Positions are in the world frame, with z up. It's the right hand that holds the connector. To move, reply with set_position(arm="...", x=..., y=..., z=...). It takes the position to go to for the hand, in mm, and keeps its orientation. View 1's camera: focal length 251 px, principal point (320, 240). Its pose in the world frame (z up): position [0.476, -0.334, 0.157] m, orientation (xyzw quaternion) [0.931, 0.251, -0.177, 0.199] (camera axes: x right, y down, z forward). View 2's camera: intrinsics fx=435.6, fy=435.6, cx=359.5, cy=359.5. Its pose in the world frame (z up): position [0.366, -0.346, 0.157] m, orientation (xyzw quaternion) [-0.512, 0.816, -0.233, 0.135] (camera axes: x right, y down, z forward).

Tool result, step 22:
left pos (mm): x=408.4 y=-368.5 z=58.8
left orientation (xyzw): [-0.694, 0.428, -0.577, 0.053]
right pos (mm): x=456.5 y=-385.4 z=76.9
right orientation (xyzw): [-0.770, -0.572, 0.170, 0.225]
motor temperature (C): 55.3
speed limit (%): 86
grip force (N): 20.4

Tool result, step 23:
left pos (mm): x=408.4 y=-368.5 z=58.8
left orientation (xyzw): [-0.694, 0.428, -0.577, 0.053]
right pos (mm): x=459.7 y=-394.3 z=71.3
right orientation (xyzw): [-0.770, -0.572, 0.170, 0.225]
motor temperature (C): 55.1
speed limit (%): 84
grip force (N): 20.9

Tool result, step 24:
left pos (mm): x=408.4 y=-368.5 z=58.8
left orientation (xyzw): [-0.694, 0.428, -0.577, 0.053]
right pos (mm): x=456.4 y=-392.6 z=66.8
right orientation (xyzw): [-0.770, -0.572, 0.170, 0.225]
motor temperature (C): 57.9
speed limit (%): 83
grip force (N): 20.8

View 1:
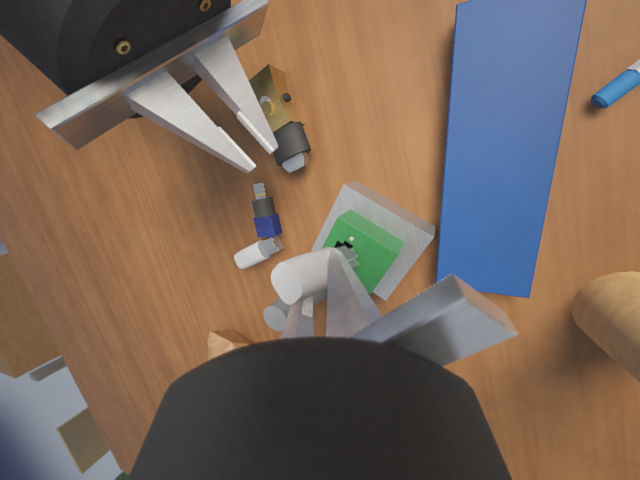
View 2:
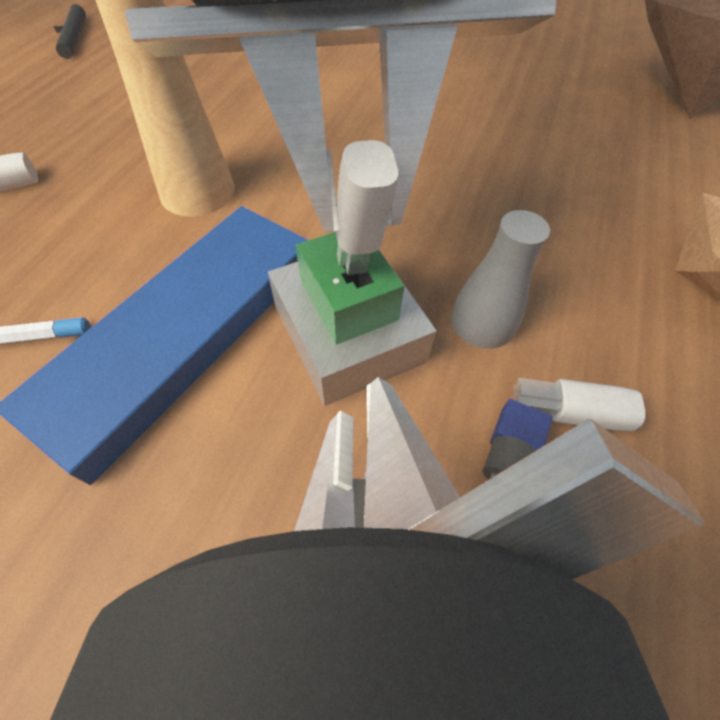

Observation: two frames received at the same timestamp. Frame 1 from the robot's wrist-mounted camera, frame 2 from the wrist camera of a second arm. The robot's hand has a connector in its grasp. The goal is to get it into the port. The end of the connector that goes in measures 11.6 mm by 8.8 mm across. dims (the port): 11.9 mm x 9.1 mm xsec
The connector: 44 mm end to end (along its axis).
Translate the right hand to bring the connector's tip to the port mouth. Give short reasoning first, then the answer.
Now at x=456.4 y=-392.6 z=66.8
Move by x=-3.9 y=0.1 z=-3.2
x: 456.4 - 3.9 = 452.5
y: -392.6 + 0.1 = -392.5
z: 66.8 - 3.2 = 63.6
Answer: set_position(arm="right", x=452.5, y=-392.5, z=63.6)
